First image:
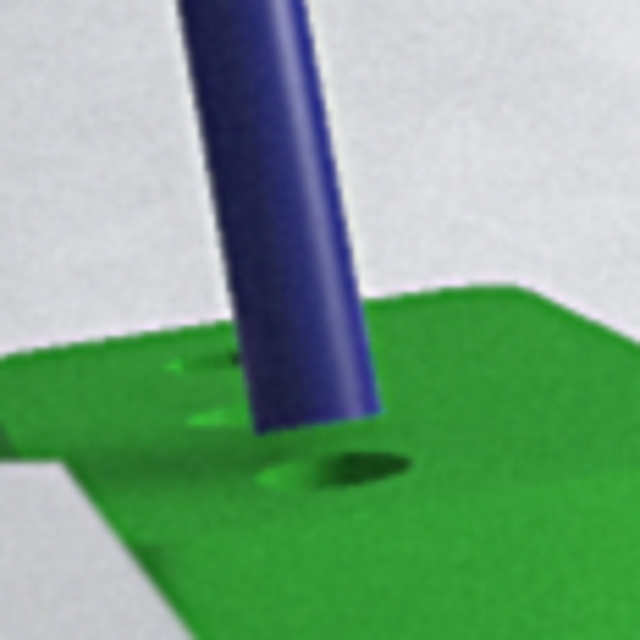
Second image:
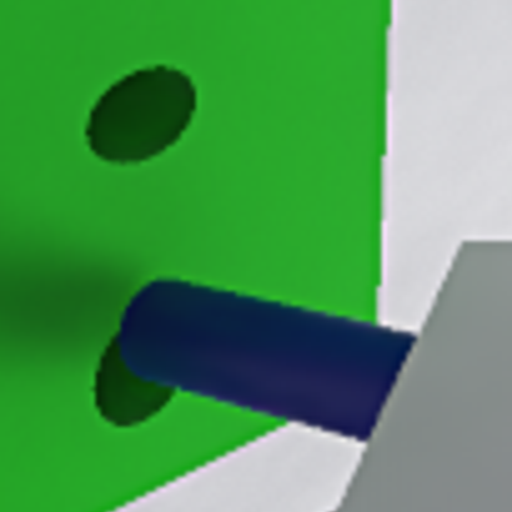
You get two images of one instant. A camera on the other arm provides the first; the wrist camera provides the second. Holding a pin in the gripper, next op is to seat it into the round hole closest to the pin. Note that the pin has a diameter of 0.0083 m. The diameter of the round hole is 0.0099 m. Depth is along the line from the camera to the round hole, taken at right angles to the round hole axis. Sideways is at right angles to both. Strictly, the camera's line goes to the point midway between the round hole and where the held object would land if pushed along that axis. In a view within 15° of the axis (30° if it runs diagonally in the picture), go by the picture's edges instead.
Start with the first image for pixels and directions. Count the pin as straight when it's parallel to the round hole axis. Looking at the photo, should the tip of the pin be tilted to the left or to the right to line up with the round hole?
To the left.
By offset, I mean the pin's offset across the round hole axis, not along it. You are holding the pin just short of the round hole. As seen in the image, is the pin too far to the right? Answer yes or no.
No
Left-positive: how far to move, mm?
-1 mm
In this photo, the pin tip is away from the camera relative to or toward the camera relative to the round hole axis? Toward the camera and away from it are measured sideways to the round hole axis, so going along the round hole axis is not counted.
Away
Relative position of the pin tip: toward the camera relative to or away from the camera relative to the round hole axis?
Away
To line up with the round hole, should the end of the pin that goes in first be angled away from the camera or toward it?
away
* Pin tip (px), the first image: (317, 425)
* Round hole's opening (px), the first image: (334, 471)
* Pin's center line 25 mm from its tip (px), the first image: (248, 43)
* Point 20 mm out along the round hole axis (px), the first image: (295, 156)
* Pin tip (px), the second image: (161, 329)
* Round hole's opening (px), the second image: (142, 368)
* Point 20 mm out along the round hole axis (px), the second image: (311, 461)
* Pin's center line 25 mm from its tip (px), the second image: (375, 383)
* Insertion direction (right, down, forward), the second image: [-0.77, -0.21, 0.60]
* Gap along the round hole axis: 0.002 m
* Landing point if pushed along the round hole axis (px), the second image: (144, 320)
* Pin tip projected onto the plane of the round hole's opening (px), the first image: (321, 458)
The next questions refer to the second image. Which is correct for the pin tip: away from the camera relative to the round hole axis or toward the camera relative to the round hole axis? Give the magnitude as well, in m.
Toward, 0.003 m
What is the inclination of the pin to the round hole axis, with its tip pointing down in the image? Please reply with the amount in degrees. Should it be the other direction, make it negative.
+8
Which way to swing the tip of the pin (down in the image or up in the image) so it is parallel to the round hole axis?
Up
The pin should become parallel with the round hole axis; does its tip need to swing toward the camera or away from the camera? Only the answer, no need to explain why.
Toward
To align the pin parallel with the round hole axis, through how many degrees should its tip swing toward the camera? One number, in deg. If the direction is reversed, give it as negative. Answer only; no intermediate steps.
+8
